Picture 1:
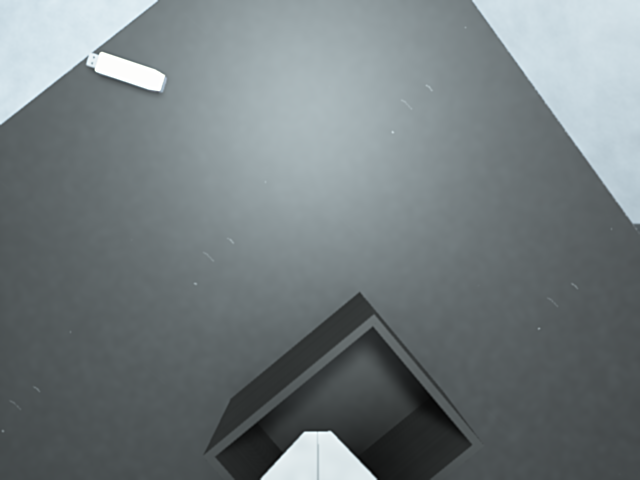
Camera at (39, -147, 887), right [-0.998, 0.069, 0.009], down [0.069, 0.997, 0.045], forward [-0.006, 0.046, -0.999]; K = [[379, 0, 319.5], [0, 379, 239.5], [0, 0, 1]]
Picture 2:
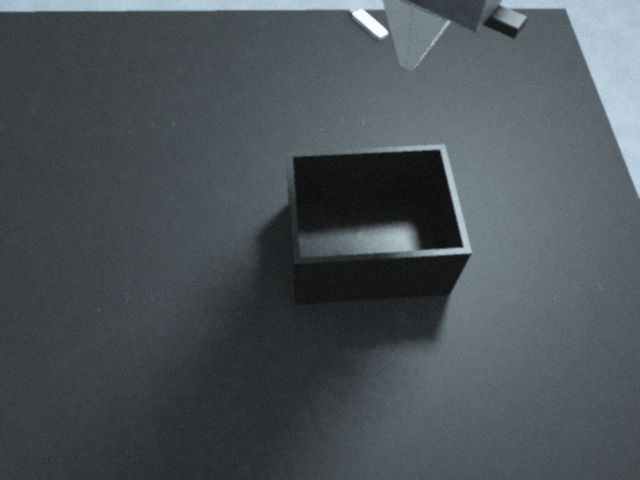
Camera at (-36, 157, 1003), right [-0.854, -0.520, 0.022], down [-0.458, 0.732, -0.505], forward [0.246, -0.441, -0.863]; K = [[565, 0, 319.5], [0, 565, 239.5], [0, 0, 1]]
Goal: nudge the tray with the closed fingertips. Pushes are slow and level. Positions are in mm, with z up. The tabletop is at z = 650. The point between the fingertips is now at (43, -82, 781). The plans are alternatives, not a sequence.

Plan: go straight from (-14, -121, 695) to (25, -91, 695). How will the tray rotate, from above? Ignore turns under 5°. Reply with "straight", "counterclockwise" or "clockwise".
counterclockwise

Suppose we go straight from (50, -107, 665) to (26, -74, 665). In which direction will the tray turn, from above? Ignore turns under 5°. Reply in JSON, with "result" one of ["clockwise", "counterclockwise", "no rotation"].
{"result": "clockwise"}

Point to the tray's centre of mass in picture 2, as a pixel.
(369, 229)

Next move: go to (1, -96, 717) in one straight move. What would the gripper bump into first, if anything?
Nothing
